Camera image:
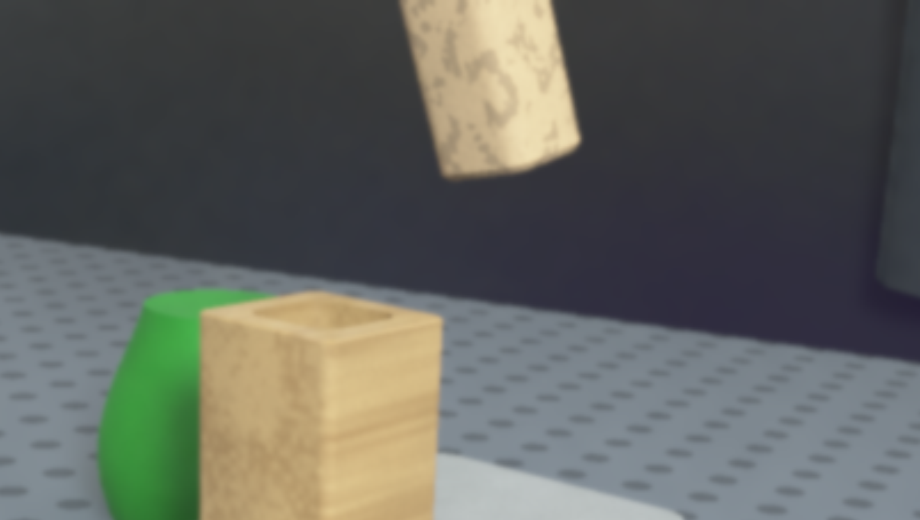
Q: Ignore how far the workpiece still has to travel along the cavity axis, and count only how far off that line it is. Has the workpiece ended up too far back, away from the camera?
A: No
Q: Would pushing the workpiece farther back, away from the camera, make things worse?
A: No
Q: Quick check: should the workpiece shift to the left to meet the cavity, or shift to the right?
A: It should shift to the left.
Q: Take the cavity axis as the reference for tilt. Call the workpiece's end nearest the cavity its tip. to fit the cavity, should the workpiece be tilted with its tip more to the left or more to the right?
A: left
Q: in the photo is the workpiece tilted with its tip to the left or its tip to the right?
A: right
